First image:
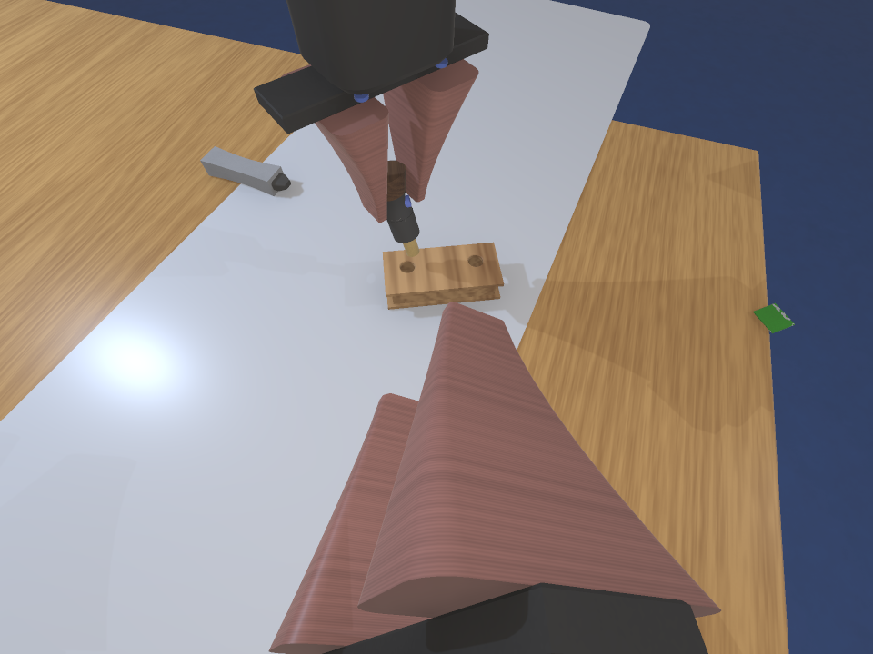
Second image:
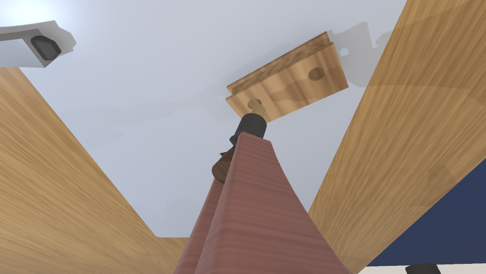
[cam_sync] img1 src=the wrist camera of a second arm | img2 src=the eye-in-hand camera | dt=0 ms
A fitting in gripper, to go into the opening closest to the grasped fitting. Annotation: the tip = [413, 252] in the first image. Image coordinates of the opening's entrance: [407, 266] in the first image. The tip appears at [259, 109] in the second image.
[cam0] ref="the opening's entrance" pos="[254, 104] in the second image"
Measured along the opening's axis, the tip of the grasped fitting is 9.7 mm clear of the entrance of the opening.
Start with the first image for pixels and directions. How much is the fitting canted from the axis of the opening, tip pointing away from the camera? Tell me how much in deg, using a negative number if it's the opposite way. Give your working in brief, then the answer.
If it were straight, the fitting would be seen about 40° from end-on
It's seen about 51° from end-on
Its rear end leans 51 - 40 = 11° away from the camera, so its tip points towards the camera
=> -11
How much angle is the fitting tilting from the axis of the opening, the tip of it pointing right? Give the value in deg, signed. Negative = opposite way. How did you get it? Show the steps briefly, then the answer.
Tip at [413, 252]
30 mm back along its center line: [398, 209]
If it were straight, that would be at [411, 214]
The difference has a component of 12.5 px left
At about 1.92 px/mm, that's 12.5 / 1.92 = 6.5 mm
Its rear end leans asin(6.5 / 30) = 13° that way, so its tip points right
=> 13
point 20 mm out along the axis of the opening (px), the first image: [405, 244]
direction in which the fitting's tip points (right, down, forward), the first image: [0.22, 0.60, 0.77]
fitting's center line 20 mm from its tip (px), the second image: [251, 131]
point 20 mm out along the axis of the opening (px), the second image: [256, 126]
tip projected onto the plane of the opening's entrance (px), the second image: [258, 99]
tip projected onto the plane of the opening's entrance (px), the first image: [413, 263]
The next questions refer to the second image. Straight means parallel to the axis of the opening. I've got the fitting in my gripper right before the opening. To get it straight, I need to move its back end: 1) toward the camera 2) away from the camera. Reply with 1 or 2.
2
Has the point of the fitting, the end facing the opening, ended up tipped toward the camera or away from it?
Away from it
